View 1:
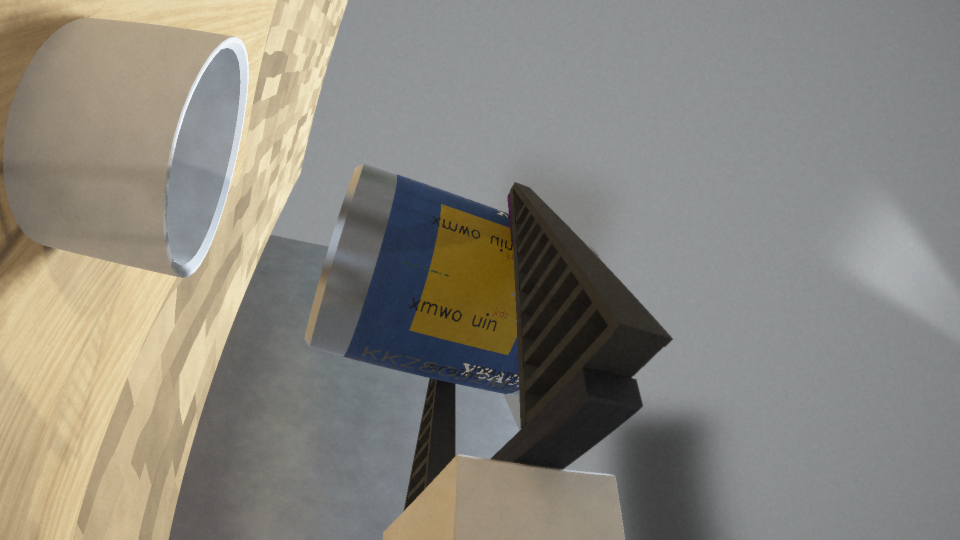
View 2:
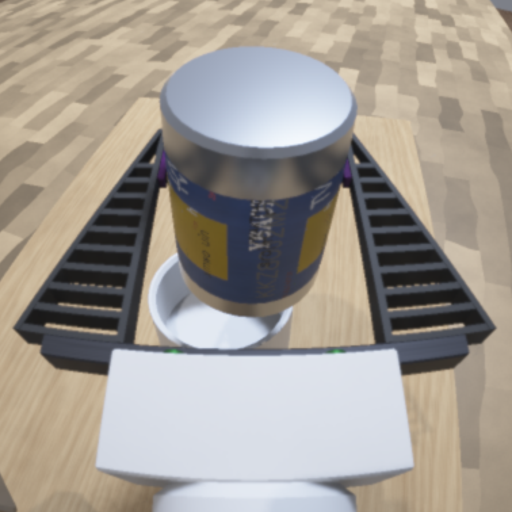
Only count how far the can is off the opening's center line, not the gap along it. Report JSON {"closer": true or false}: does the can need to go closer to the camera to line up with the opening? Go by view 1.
{"closer": false}
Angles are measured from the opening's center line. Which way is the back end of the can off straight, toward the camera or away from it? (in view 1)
Toward the camera, by 3°.
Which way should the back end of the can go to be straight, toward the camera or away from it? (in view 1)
Away from the camera, by 3°.
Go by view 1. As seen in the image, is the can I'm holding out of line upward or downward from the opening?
downward
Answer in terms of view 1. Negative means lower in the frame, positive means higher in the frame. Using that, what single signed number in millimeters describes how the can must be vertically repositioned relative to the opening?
+21 mm
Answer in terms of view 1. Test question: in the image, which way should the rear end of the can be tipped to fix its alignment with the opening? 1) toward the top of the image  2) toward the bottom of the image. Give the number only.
1
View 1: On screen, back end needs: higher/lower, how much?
Higher, 5°
